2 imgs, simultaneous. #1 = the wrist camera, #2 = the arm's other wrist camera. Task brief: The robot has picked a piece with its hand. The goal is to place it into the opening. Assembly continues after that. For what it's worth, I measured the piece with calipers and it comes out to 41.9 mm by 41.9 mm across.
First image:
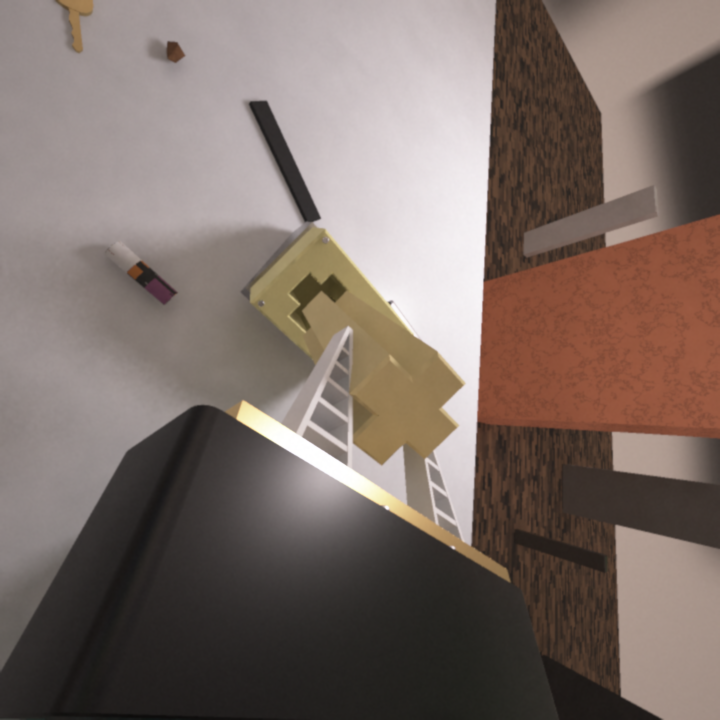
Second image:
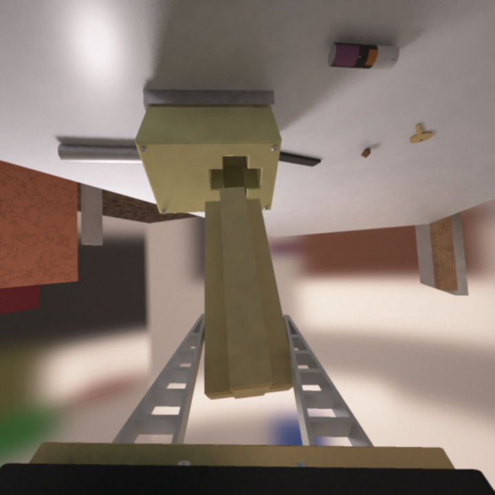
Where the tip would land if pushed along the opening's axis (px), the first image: [323, 309]
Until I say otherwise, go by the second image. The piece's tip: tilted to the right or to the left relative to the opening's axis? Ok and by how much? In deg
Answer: Left, 1 deg
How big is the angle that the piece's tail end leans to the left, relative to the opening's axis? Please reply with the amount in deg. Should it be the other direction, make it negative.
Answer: -1
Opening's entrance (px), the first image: [320, 305]
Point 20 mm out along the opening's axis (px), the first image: [325, 311]
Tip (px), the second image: [232, 207]
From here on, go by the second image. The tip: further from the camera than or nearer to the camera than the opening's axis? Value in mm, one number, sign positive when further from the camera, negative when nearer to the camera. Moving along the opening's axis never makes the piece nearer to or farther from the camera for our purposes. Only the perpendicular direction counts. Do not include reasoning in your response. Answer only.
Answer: -1
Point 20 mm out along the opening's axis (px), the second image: [236, 194]
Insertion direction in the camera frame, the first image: [-0.28, -0.36, 0.89]
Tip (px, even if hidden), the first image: [333, 322]
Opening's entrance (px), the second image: [235, 179]
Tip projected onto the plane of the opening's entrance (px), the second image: [230, 179]
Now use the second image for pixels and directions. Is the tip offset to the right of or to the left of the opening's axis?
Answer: Left
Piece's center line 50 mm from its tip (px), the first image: [352, 344]
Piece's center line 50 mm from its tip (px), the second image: [237, 259]
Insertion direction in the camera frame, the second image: [-0.09, -0.79, 0.61]
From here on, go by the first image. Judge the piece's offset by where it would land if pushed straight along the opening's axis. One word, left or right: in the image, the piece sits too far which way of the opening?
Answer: right
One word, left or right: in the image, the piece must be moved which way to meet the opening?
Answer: left
